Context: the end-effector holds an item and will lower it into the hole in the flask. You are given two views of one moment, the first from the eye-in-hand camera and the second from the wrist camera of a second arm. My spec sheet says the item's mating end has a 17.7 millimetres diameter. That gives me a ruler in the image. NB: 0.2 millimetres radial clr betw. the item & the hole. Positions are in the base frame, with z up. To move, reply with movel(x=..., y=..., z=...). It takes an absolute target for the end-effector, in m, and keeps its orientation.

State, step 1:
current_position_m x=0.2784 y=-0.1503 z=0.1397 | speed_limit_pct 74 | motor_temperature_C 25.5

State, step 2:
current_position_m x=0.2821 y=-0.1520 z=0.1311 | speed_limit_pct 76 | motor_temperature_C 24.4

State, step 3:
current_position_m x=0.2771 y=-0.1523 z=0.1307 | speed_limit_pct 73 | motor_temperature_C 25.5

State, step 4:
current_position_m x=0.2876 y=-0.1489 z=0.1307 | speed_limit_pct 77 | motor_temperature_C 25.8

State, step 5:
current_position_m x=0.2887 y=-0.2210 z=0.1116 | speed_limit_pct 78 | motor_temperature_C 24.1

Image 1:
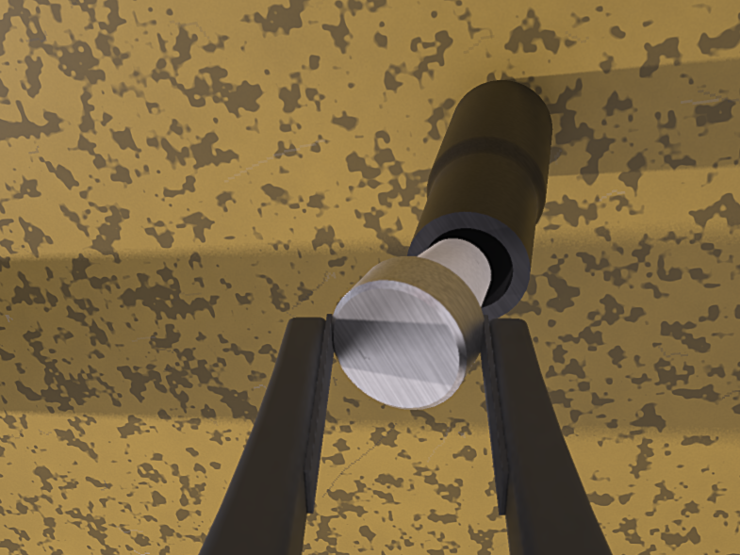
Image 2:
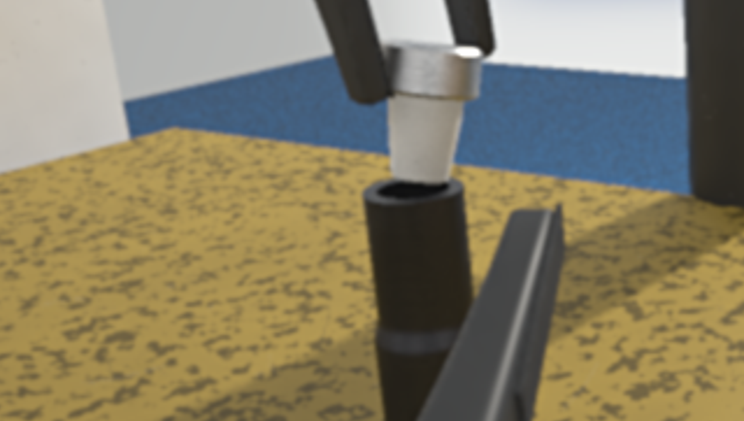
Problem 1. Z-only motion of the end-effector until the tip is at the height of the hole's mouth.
movel(x=0.2887, y=-0.2210, z=0.1089)
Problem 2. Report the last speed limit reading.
78%
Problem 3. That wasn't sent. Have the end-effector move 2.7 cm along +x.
movel(x=0.3157, y=-0.2210, z=0.1116)
